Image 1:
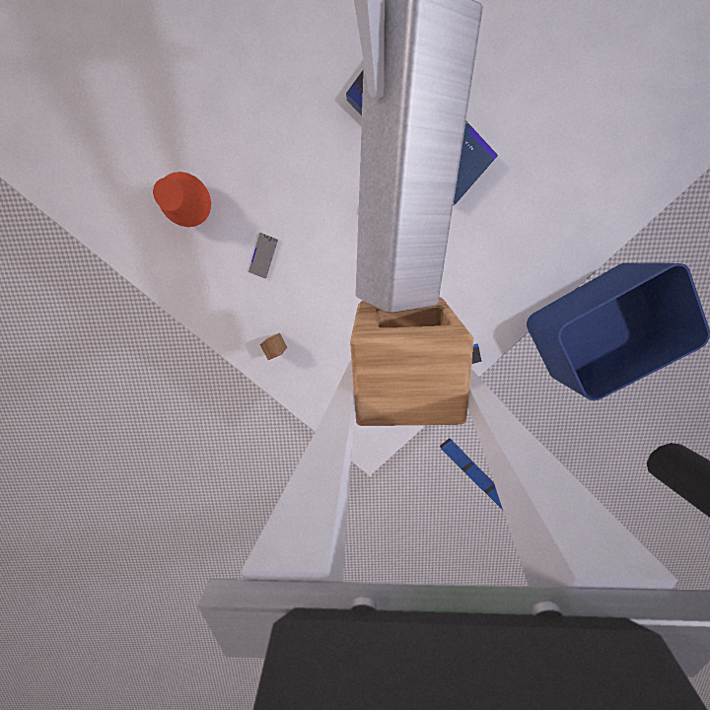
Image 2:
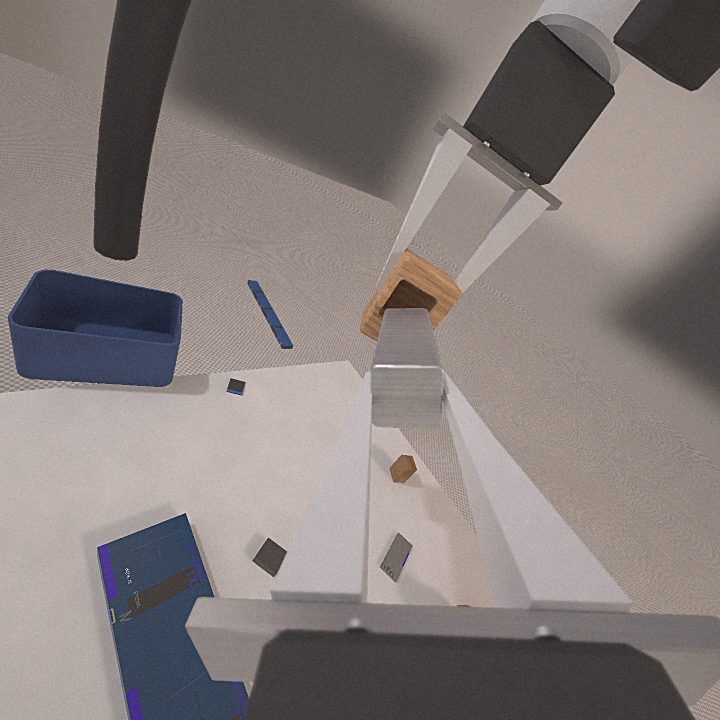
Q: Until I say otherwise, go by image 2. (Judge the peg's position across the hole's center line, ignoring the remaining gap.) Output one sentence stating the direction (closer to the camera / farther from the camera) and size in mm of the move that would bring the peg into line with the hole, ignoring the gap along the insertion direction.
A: Move it 14.3 mm closer to the camera.

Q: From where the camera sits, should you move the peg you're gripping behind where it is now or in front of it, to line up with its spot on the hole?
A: In front

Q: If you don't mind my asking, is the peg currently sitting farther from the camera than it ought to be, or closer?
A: farther

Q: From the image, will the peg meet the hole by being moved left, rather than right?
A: No

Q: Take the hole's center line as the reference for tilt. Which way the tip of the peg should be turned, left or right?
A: It should be turned to the left.

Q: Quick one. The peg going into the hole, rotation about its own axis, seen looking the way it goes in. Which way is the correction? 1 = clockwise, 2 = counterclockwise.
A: 1

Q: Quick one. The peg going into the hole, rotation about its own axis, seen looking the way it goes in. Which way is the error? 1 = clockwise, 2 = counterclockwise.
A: 2

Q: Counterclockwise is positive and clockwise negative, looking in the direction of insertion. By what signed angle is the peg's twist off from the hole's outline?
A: +33°

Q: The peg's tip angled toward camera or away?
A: away
